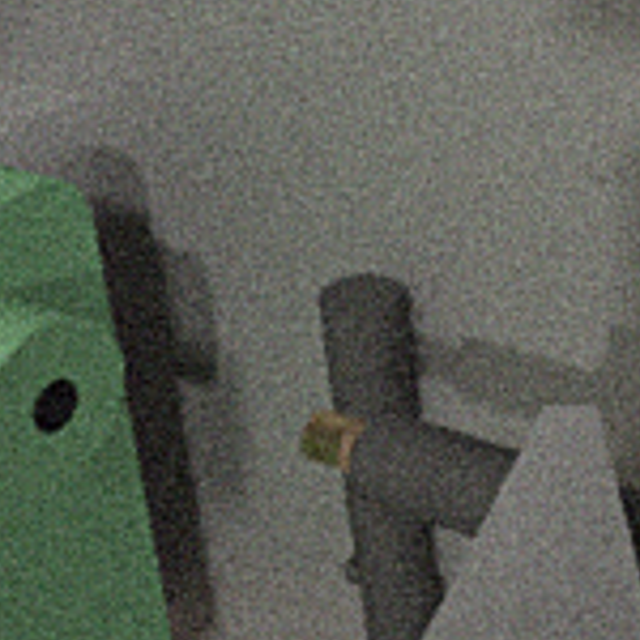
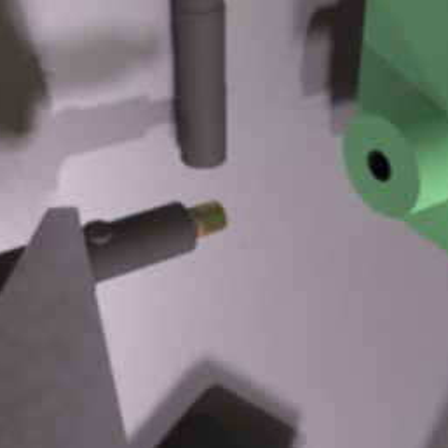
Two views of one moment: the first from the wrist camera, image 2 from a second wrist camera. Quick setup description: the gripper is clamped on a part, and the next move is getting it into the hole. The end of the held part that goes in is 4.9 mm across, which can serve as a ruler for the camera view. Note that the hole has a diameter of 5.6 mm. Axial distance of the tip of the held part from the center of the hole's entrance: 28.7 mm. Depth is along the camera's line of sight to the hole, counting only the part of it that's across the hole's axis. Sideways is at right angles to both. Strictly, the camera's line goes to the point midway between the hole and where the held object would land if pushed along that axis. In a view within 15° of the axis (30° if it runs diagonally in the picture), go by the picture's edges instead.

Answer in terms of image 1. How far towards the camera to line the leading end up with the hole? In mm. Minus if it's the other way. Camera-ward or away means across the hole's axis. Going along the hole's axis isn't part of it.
+1.3

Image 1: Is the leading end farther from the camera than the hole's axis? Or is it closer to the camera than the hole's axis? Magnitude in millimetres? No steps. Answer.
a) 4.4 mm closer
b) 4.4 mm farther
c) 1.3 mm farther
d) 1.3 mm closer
c

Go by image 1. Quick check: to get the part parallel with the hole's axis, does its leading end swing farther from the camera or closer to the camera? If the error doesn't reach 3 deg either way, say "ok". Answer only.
ok

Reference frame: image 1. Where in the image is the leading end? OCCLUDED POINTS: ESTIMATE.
(317, 433)

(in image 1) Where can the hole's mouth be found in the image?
(55, 406)

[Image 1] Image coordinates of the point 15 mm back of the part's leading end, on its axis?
(455, 480)

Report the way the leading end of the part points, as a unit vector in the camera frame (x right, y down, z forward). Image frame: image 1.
[-0.90, -0.20, 0.38]

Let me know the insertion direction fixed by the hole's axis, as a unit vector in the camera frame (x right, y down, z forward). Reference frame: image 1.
[-0.91, -0.18, 0.39]

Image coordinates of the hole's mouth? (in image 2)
(379, 165)

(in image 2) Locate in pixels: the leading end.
(219, 214)

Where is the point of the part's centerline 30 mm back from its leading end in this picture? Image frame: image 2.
(44, 270)

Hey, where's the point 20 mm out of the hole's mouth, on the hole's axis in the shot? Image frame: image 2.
(280, 199)

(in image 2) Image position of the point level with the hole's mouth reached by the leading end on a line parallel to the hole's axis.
(359, 167)

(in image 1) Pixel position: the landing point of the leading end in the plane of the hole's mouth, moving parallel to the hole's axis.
(84, 361)

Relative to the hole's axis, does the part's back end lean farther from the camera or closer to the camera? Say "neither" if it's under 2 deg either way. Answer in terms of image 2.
neither
